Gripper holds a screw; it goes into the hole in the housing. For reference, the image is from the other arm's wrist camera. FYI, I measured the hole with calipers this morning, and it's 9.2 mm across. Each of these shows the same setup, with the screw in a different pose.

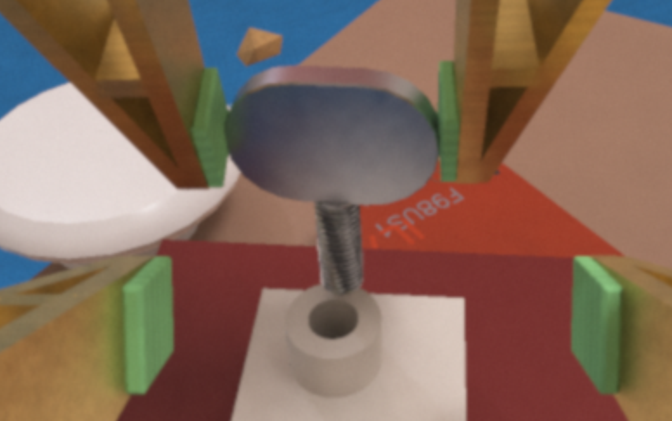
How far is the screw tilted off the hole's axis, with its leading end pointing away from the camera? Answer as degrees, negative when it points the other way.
0
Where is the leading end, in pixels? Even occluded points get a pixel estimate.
(342, 280)

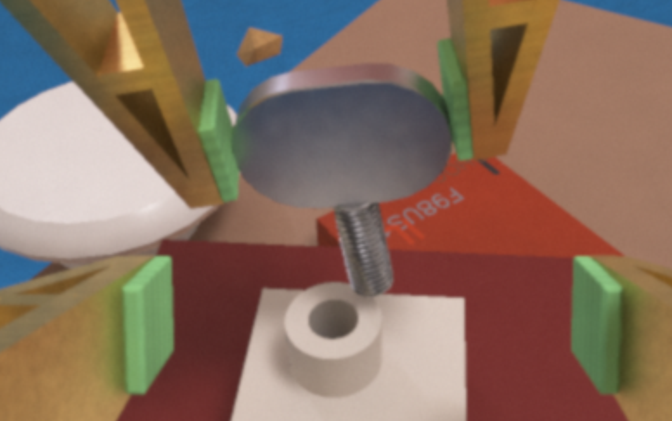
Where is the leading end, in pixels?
(372, 281)

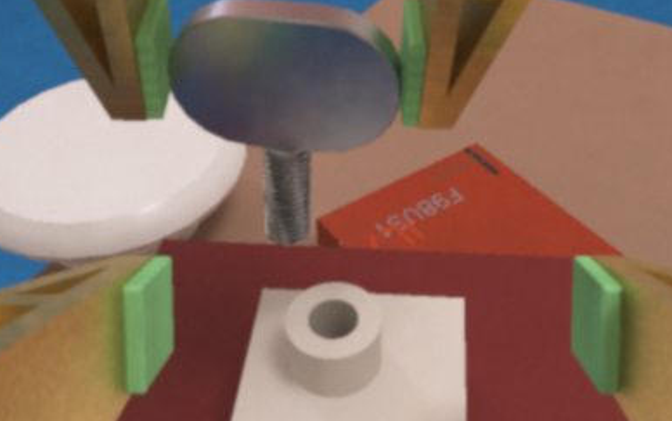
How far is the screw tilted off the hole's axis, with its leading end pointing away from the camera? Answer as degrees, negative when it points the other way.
4
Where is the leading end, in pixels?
(287, 229)
